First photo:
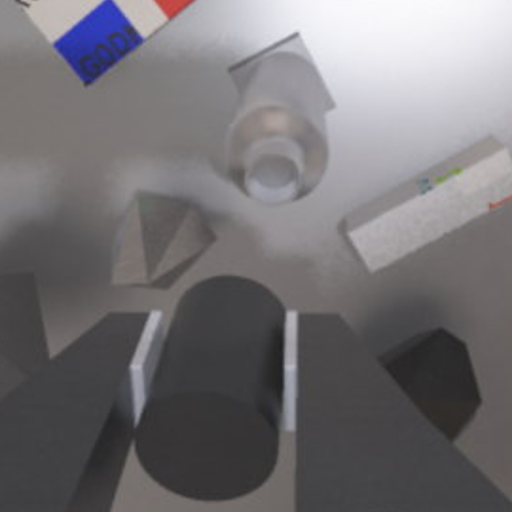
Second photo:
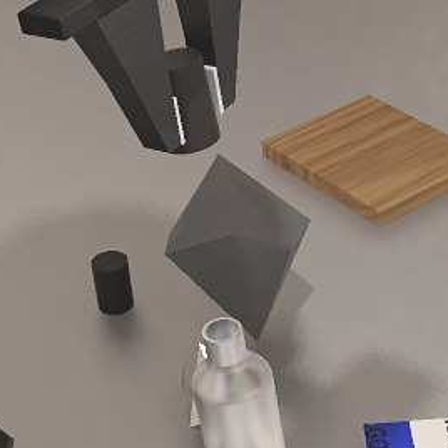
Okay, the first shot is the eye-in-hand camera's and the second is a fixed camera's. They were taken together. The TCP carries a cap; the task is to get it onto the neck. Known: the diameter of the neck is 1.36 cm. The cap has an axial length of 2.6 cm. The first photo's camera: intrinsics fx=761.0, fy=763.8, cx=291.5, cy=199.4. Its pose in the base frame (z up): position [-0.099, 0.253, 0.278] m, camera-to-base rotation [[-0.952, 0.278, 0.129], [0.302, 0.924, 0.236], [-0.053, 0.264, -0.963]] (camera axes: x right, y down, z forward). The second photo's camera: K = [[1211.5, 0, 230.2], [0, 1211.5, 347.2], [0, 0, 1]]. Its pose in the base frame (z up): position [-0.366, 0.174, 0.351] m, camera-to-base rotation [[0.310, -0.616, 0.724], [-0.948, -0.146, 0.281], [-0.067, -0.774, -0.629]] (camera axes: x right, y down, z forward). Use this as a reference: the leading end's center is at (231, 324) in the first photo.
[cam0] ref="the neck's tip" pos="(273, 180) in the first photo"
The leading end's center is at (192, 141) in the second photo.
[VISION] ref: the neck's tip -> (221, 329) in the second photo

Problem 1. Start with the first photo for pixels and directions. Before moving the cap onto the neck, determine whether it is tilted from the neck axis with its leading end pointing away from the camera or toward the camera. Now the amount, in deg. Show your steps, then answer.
If it were straight, the cap would be seen about 29° from end-on
It's seen about 36° from end-on
Its back end leans 36 - 29 = 7° away from the camera, so its leading end points toward the camera
Final answer: Toward, 7°
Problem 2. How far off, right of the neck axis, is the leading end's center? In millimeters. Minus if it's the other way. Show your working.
Leading end at (231, 324), neck at (273, 180)
Gap along the axis ≈ 68.4 mm
Pushed straight on, it lands at (256, 180)
Its miss has a component of 16.0 px left
Scale that way ≈ 4.24 px/mm
Offset = 16.0 / 4.24 = 3.8 mm
Final answer: -3.8
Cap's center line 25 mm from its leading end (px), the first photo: (206, 443)
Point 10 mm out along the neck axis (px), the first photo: (271, 194)
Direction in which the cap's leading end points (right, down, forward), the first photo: [0.05, -0.43, 0.90]
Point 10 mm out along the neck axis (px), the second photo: (216, 305)
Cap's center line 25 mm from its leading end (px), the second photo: (171, 62)
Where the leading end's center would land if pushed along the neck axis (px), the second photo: (228, 322)
